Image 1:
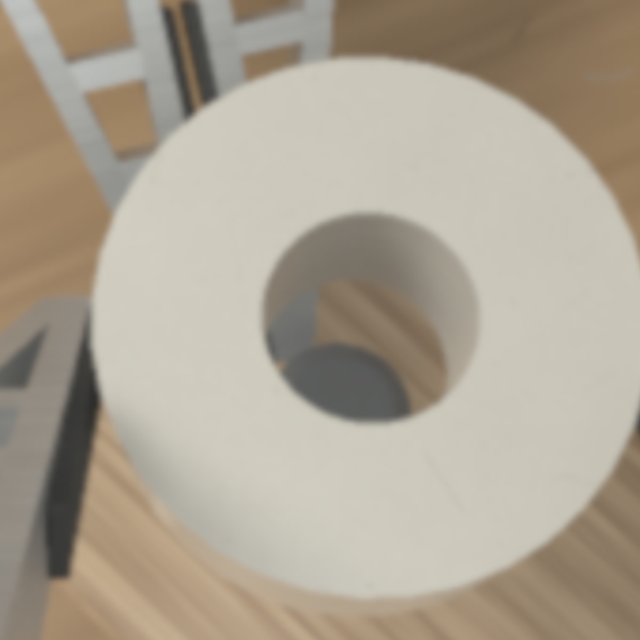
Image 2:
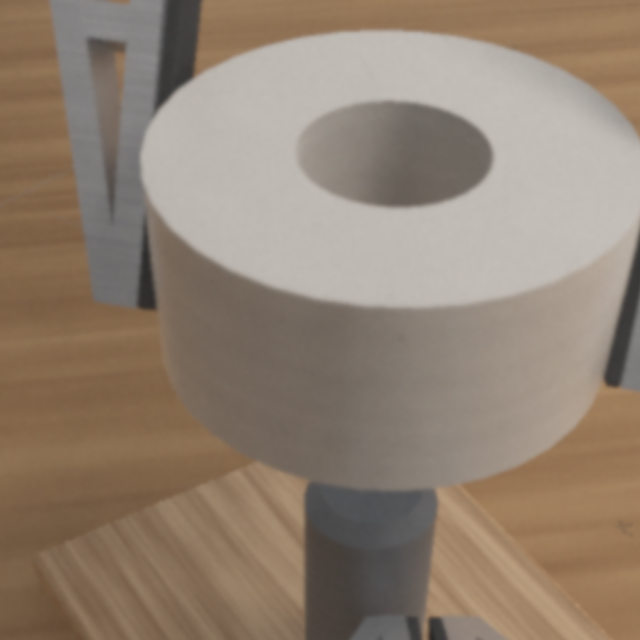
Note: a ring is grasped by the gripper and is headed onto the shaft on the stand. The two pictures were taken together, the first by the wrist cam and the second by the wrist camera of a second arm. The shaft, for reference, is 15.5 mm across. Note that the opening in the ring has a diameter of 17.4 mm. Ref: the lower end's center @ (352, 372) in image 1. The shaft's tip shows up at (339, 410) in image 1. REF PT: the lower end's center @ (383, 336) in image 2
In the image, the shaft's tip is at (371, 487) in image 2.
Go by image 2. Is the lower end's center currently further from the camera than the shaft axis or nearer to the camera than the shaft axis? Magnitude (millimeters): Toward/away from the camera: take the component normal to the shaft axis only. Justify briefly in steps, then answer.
Lower end at (383, 336), shaft at (371, 487)
Gap along the axis ≈ 20.6 mm
Pushed straight on, it lands at (374, 484)
Its miss has a component of 2.8 px further from the camera
Scale that way ≈ 6.19 px/mm
Offset = 2.8 / 6.19 = 0.5 mm
=> 0.5 mm further
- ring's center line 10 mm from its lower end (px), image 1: (360, 346)
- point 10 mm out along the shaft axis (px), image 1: (346, 390)
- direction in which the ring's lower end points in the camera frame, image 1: [0.01, 0.24, 0.97]
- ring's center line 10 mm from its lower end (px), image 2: (388, 249)
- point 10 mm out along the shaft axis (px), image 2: (375, 420)
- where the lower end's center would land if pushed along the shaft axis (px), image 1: (337, 414)
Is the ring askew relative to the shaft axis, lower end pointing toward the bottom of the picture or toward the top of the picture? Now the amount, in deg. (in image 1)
0 degrees
